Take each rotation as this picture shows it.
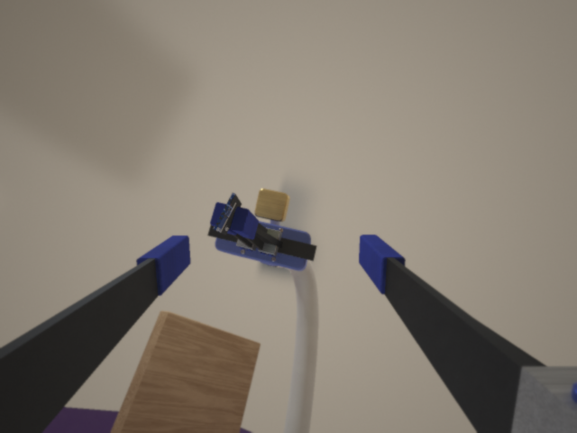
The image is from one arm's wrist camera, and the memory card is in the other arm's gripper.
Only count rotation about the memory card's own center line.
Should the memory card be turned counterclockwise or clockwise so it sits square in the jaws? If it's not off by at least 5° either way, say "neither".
Counterclockwise

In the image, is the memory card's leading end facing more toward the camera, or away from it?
Toward
